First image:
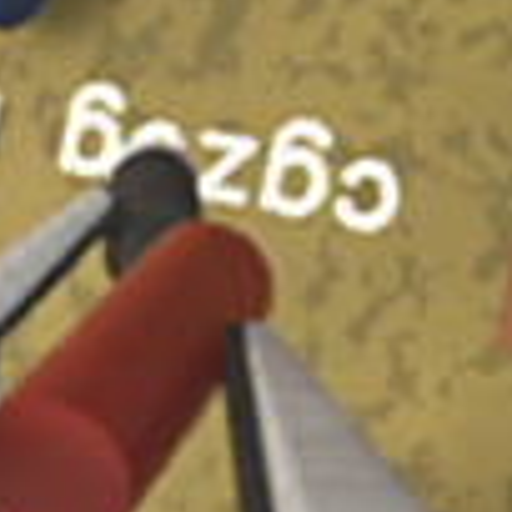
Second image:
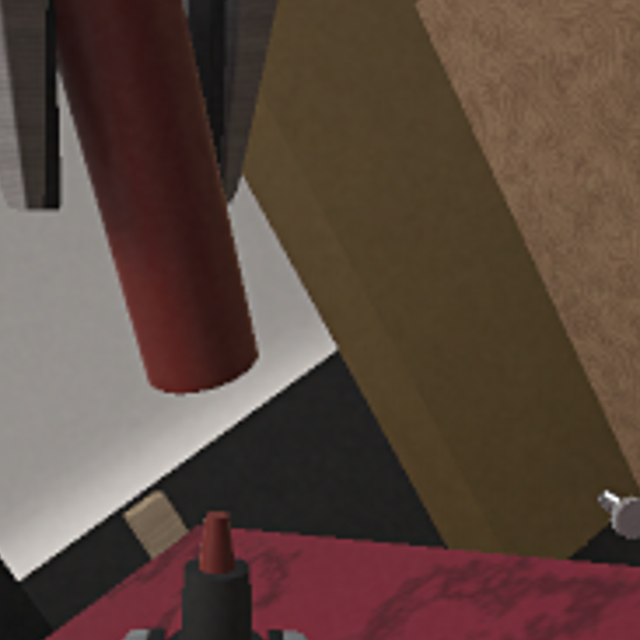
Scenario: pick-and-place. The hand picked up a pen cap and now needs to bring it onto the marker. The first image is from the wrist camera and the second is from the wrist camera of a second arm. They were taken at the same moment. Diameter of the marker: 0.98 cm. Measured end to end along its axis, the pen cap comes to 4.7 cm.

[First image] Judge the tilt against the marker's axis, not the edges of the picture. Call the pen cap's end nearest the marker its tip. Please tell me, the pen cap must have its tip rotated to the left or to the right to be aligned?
To the left.

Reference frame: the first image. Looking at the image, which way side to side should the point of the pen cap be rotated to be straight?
Left

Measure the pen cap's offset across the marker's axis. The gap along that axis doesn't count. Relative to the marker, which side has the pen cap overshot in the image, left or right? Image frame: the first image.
Right

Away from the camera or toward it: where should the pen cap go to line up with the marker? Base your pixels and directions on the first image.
Away from it

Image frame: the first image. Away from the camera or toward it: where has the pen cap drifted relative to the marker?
Toward it

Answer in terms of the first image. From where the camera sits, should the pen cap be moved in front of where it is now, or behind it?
behind
